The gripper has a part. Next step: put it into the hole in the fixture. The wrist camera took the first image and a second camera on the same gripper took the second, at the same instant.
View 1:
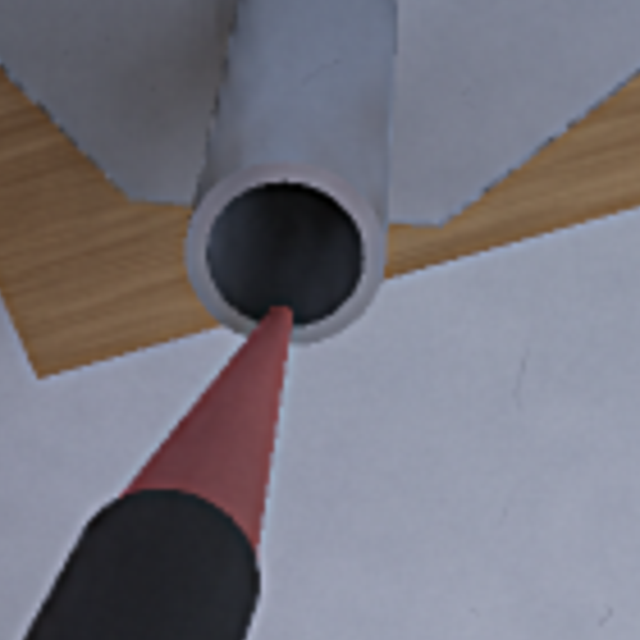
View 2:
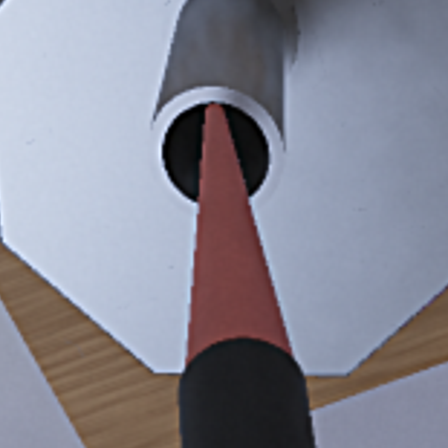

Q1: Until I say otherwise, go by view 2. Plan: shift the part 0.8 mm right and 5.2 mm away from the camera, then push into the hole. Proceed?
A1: Not yet. Tilt the part's back end 6 degrees left and 9 degrees towards the camera, pivoting on its tip. Then make that move, and slide it straight in.
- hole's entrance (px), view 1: (285, 256)
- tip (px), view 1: (280, 317)
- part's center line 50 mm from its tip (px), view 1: (176, 553)
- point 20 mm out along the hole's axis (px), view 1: (269, 375)
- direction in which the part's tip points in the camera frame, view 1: [0.15, -0.43, 0.89]
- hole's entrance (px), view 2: (216, 155)
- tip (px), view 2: (214, 111)
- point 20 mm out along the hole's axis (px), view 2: (208, 217)
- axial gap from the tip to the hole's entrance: 0.3 mm
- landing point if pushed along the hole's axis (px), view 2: (214, 110)
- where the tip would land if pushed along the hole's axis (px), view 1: (280, 315)
